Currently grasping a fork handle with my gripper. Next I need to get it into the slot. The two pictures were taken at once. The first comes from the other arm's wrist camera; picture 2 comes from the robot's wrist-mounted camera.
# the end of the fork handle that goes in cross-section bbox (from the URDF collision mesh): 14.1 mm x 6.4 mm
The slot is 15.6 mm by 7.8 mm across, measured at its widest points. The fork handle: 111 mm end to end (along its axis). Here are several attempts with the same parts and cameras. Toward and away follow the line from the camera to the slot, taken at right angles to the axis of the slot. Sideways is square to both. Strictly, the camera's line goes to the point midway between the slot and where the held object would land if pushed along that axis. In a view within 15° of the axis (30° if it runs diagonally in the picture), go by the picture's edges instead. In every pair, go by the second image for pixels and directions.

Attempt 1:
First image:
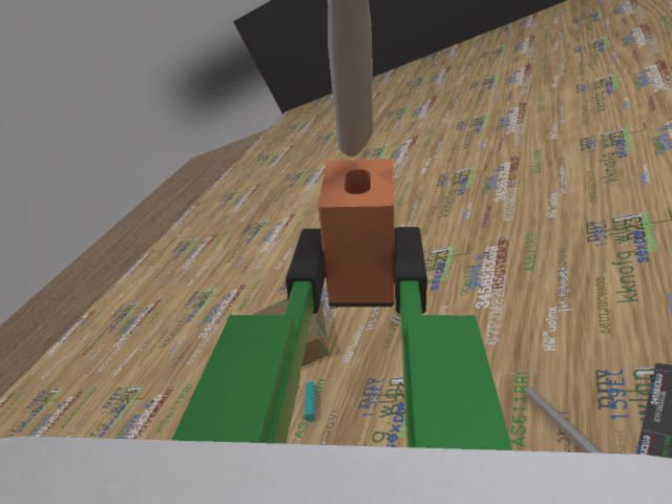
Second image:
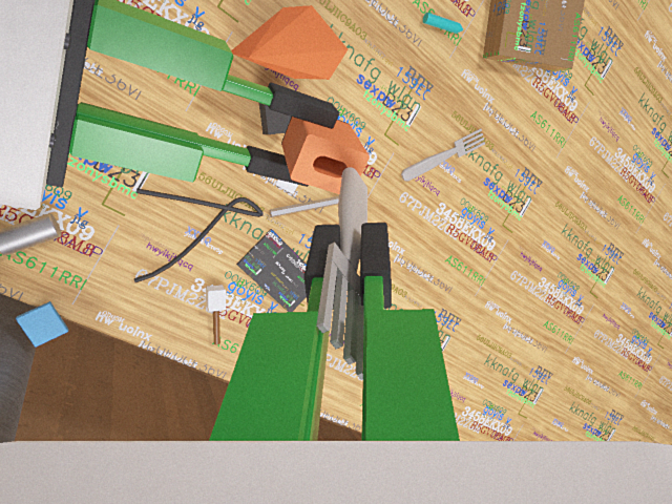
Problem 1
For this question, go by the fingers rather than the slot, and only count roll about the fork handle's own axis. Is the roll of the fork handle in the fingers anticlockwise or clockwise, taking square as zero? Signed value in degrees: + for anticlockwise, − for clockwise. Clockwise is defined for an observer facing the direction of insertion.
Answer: +29.4
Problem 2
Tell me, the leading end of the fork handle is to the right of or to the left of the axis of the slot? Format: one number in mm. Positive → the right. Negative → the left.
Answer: +7.3
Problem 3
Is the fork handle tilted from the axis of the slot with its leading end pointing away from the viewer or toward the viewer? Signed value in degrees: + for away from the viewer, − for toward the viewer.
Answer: +11.1

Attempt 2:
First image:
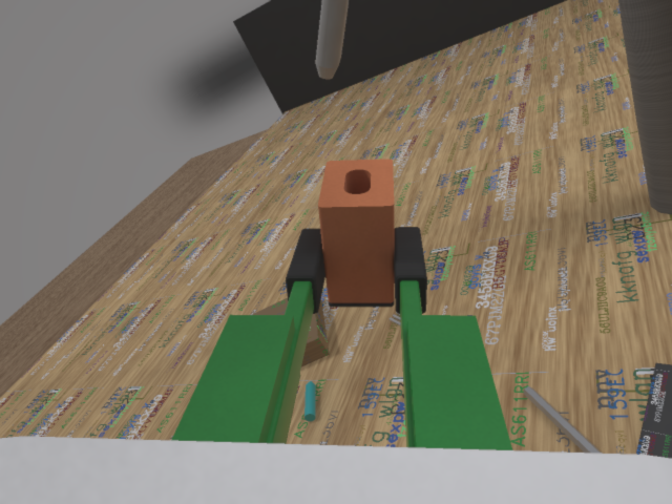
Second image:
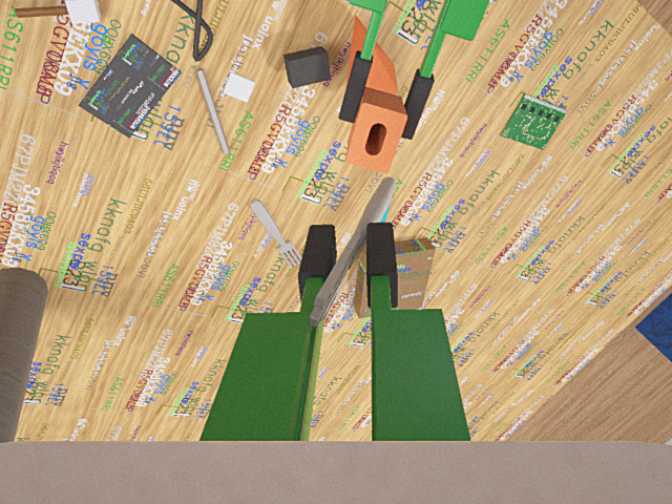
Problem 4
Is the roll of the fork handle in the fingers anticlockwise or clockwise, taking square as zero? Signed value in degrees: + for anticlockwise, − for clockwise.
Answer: -21.1
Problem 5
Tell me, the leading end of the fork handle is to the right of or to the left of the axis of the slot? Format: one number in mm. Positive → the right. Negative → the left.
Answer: +3.4
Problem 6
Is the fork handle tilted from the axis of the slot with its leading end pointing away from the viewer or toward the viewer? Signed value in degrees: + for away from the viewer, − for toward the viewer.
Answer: +5.9

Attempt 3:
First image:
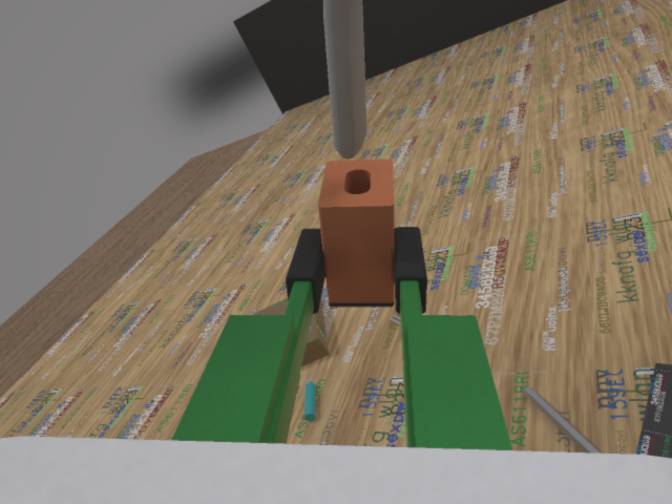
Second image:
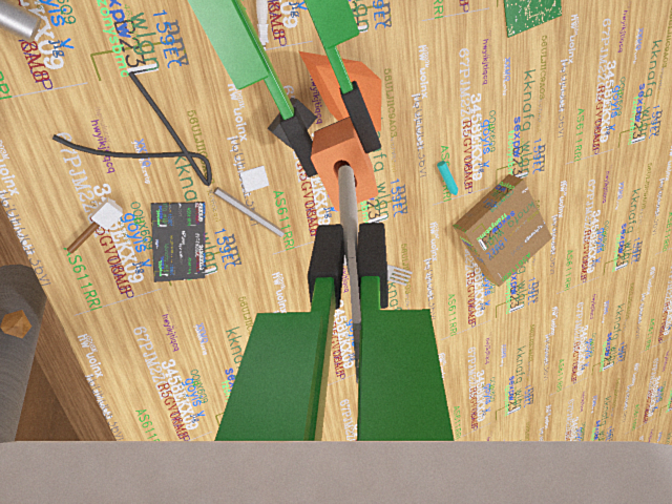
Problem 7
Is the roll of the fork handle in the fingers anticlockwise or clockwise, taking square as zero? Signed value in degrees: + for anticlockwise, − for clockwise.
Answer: 0.0
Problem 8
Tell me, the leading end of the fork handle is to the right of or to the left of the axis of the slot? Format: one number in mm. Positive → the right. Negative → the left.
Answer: +0.3
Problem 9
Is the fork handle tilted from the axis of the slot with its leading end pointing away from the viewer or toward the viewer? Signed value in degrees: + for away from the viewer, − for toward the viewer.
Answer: 0.0

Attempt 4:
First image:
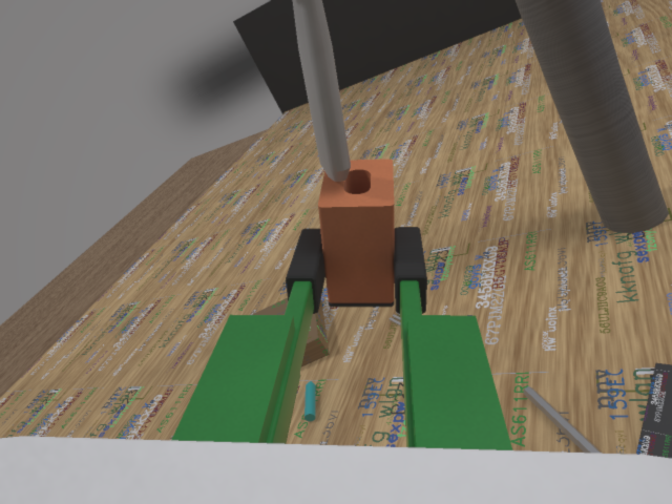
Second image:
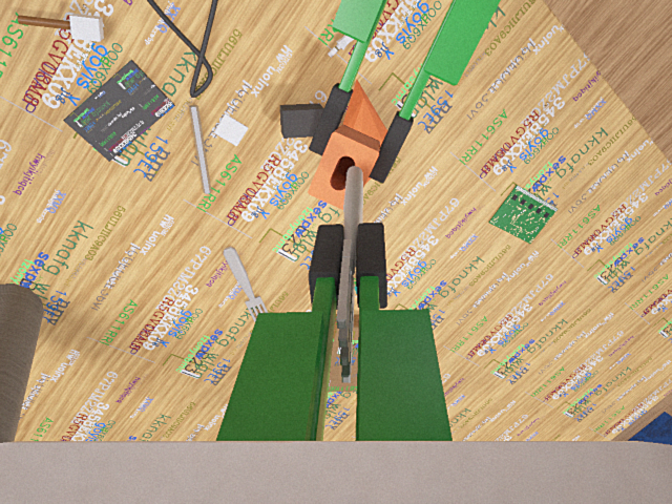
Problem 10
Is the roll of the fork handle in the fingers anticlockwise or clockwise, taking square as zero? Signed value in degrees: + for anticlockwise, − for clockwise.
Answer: 0.0
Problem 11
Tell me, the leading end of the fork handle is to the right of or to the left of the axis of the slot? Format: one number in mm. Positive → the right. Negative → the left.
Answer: +5.7
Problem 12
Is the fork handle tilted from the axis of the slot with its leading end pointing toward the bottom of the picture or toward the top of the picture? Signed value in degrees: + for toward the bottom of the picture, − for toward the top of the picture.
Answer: -9.8

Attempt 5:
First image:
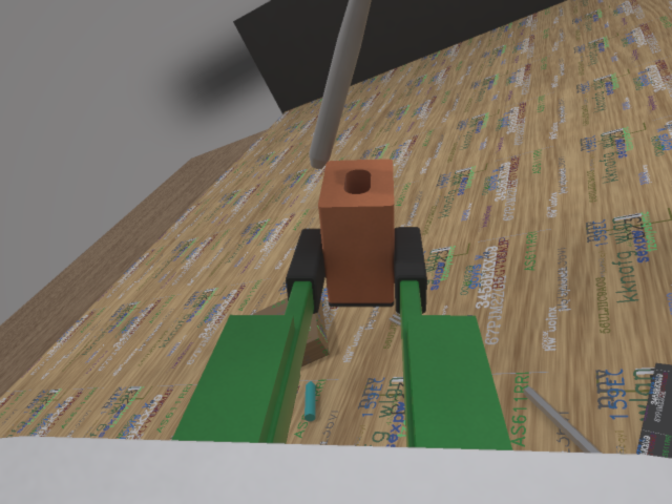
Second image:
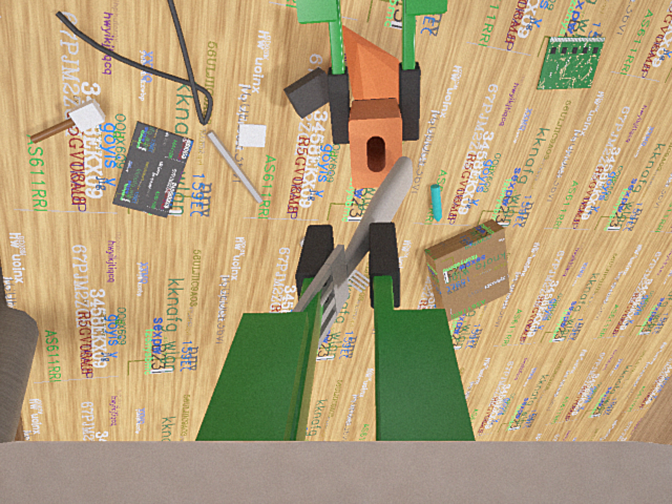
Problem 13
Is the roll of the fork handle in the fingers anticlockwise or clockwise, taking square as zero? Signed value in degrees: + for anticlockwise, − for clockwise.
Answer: +0.8
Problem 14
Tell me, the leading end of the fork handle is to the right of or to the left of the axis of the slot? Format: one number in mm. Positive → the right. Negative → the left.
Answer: +11.8
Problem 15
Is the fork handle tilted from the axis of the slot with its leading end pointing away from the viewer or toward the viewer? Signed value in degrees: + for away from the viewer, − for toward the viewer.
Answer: -3.2
